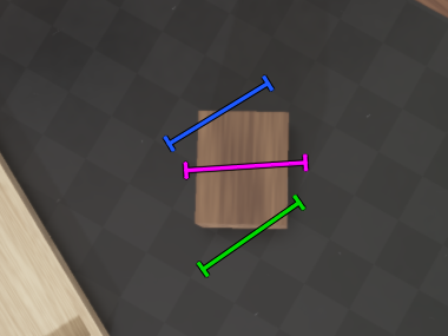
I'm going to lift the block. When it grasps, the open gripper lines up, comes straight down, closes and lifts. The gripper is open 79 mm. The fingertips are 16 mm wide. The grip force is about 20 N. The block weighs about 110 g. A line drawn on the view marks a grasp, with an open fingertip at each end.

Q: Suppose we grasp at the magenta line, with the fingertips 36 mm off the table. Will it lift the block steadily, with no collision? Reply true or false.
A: true
